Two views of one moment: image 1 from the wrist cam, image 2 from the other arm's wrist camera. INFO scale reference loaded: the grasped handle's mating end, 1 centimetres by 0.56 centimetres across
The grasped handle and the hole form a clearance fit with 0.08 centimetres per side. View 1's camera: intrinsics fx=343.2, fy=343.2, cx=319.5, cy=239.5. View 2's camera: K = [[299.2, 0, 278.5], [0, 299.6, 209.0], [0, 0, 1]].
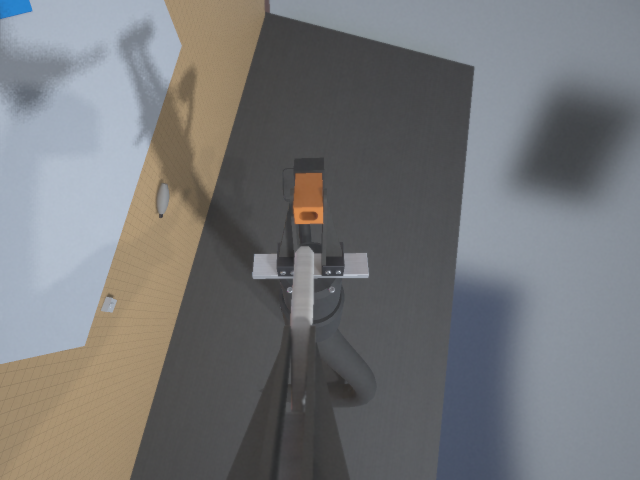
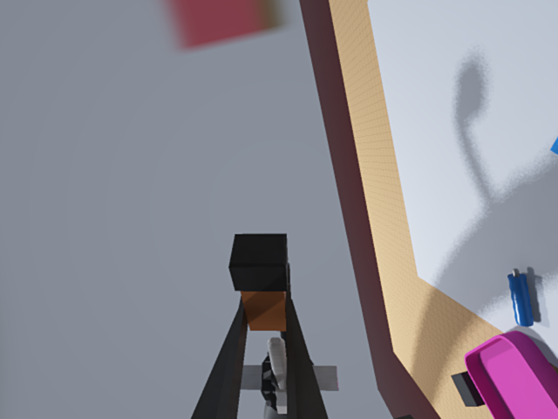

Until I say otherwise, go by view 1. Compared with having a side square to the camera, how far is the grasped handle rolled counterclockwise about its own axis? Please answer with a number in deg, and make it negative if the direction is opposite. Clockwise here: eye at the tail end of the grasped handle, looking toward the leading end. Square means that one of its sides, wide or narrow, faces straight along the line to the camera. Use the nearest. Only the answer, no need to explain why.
5
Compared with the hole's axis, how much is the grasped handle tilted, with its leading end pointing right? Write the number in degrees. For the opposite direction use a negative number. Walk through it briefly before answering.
Leading end at (304, 248)
50 mm back along its center line: (301, 332)
If it were straight, that would be at (302, 332)
The difference has a component of 0.9 px left
At about 2.35 px/mm, that's 0.9 / 2.35 = 0.4 mm
Its tail end leans asin(0.4 / 50) = 0° that way
So: 0
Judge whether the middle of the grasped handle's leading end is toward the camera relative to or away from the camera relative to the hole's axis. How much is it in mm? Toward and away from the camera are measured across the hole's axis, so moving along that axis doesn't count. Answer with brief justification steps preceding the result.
Leading end at (304, 248), hole at (308, 216)
Gap along the axis ≈ 29.1 mm
Pushed straight in, it lands at (305, 213)
Its miss has a component of 2.4 px toward the camera
Scale that way ≈ 1.29 px/mm
Offset = 2.4 / 1.29 = 1.9 mm
So: 1.9 mm toward
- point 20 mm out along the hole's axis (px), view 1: (307, 239)
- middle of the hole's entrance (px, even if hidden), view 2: (269, 318)
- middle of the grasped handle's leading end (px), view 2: (275, 340)
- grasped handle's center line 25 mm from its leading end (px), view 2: (278, 357)
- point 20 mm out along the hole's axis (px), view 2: (271, 336)
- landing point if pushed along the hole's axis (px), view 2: (272, 314)
